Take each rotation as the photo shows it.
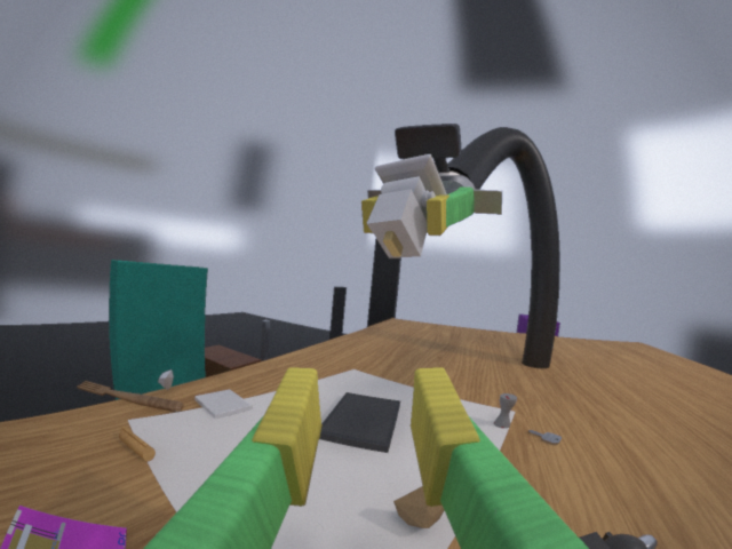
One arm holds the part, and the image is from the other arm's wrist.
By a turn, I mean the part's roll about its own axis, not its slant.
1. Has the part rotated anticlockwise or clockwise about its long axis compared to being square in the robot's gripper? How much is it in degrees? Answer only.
10 degrees anticlockwise

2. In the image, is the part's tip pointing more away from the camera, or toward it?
toward
